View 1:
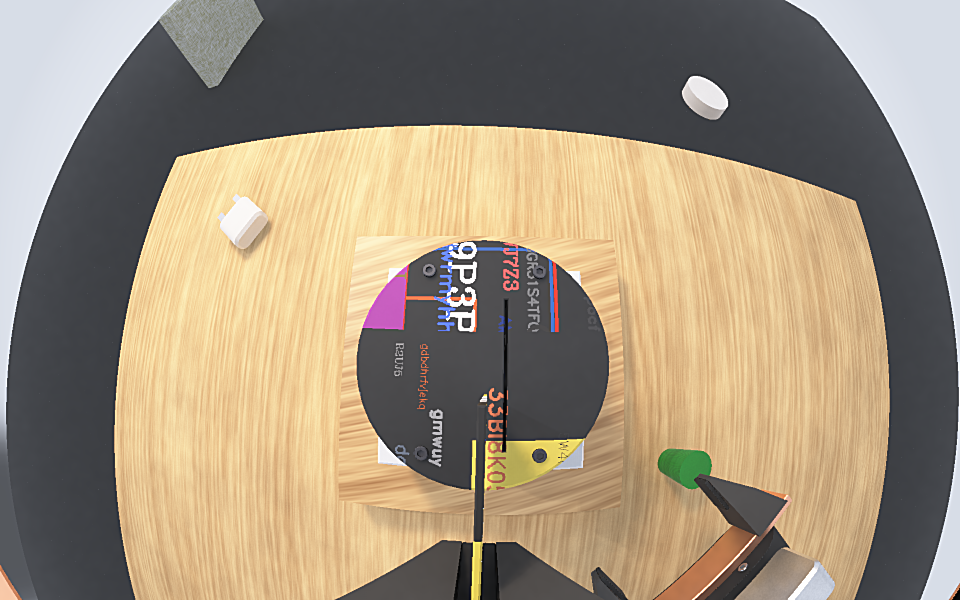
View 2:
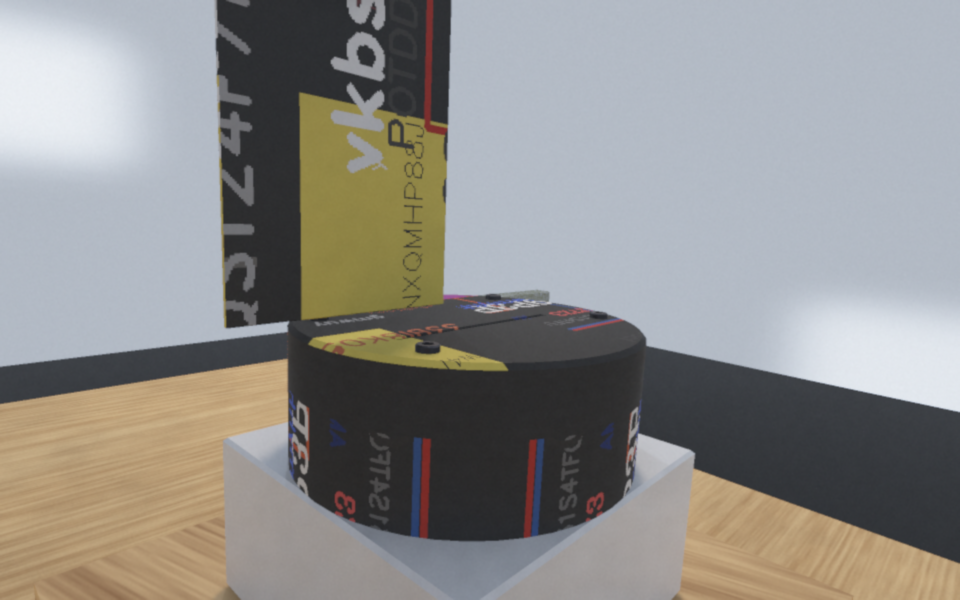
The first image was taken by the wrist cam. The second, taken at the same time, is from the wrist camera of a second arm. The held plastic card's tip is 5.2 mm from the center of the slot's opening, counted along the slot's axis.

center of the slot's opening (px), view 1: (505, 374)
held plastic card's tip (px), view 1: (483, 472)
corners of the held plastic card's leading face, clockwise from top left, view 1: (484, 398), (486, 398), (482, 540), (480, 540)
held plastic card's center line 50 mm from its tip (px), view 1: (480, 527)
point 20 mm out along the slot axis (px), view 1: (509, 372)
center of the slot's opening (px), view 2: (479, 325)
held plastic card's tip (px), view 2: (351, 314)
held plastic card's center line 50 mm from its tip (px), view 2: (352, 73)
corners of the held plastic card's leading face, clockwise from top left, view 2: (231, 327), (436, 304), (439, 304), (233, 328)
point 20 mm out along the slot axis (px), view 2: (482, 247)
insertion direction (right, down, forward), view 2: [-0.05, 0.99, 0.15]
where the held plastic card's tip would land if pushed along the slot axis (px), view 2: (351, 337)
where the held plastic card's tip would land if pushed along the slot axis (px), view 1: (483, 469)

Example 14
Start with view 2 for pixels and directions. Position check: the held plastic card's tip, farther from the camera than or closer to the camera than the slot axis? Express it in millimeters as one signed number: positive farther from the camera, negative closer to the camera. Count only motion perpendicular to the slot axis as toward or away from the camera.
-17.2

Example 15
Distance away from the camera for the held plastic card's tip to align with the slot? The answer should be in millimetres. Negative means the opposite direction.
17.2

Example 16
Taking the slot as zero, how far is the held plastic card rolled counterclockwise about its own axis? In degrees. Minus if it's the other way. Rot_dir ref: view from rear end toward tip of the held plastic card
0

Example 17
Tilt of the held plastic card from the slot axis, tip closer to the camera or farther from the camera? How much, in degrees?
0°

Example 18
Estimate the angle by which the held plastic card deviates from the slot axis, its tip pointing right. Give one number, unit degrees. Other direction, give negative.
0

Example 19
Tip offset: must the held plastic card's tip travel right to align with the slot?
yes

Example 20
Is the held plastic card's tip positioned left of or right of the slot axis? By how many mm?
left, 30.0 mm

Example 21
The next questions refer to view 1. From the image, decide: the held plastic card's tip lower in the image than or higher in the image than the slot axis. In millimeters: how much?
lower, 33.7 mm

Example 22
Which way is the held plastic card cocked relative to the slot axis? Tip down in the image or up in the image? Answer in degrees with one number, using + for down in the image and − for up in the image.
0
